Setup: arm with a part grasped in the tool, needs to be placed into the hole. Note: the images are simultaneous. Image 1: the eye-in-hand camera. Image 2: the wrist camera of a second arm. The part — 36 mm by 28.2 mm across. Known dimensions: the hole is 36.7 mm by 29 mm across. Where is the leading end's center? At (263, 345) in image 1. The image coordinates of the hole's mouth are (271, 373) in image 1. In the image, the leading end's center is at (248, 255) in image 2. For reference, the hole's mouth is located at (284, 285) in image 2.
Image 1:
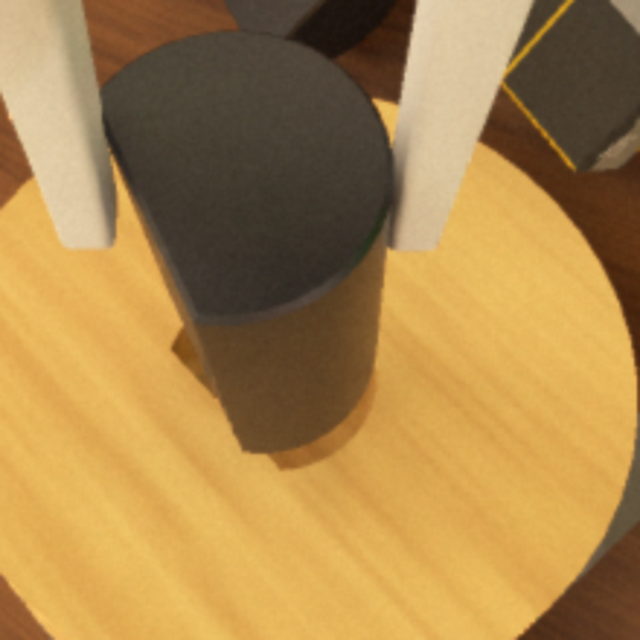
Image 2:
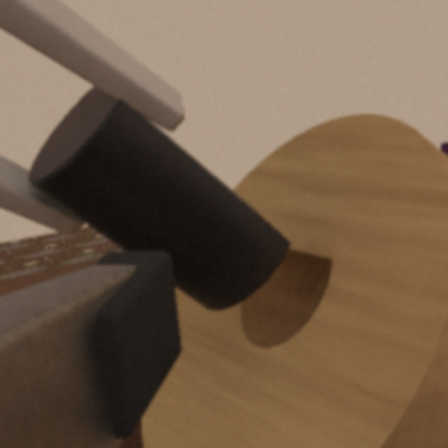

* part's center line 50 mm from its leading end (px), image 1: (230, 184)
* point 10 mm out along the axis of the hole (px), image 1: (273, 344)
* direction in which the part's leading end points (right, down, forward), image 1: [0.02, 0.30, 0.95]
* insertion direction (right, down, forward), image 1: [-0.07, 0.44, 0.89]
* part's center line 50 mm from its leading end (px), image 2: (93, 131)
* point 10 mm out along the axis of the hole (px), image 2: (257, 271)
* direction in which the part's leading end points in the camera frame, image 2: [0.60, 0.55, 0.58]
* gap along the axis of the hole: 13.8 mm
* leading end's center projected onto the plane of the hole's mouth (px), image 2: (286, 276)
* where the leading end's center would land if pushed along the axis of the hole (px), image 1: (262, 386)
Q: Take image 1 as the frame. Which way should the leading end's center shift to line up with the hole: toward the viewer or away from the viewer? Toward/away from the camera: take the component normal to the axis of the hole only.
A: away
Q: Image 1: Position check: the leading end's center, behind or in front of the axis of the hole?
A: in front
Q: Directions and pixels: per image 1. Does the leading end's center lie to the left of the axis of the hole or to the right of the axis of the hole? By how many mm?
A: left, 1.5 mm
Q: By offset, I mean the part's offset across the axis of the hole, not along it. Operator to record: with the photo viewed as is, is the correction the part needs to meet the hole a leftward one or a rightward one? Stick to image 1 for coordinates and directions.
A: Rightward
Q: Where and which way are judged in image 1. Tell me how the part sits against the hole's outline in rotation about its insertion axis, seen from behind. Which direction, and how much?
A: Clockwise, 16 degrees
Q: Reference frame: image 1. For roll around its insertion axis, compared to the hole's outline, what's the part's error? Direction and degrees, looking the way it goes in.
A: Clockwise 16°
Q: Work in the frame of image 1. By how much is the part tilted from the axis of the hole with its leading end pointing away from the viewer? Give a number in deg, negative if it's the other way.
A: 9
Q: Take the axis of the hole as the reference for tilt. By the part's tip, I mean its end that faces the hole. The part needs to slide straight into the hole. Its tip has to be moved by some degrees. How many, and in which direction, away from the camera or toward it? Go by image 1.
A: 9 degrees, toward the camera.
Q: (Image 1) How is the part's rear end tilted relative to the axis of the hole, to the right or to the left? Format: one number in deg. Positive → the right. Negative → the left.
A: -5
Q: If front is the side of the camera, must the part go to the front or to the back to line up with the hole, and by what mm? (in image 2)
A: To the front, 1.1 mm.
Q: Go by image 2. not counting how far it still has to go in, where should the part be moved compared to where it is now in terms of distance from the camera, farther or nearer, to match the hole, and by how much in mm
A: nearer, 1.1 mm
